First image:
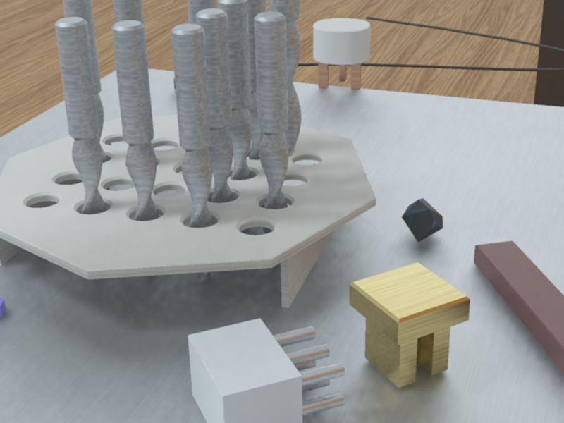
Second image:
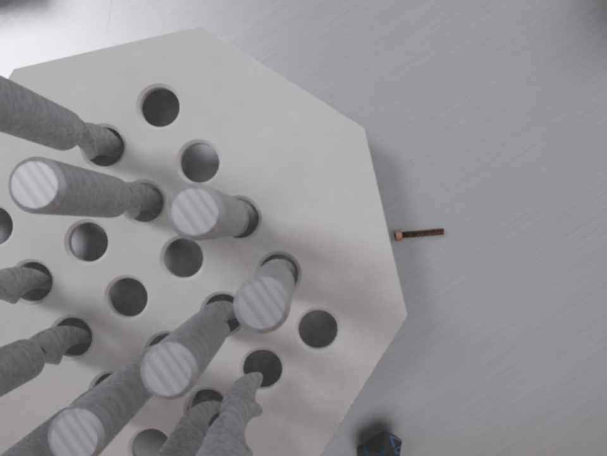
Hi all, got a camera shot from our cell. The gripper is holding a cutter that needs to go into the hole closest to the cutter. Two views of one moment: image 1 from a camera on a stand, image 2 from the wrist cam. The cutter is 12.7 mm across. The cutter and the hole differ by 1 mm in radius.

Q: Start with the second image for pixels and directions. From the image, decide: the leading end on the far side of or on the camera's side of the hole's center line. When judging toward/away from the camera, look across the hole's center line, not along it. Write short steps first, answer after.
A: The second image: leading end at (249, 387), hole at (262, 370)
The first image: leading end at (287, 151), hole at (291, 178)
Let g be the gap along the axis, d the offset away from the second image's camera, and s the offset to the right in the second image
s ≈ -2.7 mm
In the second image it looks 6.5 mm out along the axis: 0.26 g + 0.97 d + 0.02 s = 6.5
In the first image it looks 12.0 mm out along the axis: 0.92 g - 0.38 d + 0.14 s = 12.0
Solving: g = 14.6 mm, d = 2.8 mm
So: far side
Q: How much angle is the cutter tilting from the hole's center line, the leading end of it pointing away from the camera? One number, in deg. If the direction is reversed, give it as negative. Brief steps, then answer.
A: Leading end at (249, 387)
50 mm back along its center line: (229, 444)
If it were straight, that would be at (229, 444)
The difference has a component of 0.0 px towards the camera
At about 4.02 px/mm, that's 0.0 / 4.02 = 0.0 mm
Its rear end leans asin(0.0 / 50) = 0° that way
So: 0
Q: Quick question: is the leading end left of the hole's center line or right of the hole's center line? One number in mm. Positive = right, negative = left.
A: -2.7
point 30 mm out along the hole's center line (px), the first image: (290, 116)
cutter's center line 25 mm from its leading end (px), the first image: (286, 98)
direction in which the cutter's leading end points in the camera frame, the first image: [0.02, 0.90, 0.44]
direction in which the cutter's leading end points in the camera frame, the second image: [0.00, 0.00, 1.00]
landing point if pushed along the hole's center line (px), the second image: (252, 375)
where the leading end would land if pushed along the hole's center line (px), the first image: (288, 181)
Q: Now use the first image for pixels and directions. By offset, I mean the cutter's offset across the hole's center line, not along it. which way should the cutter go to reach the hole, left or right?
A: right
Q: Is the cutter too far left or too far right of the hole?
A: left
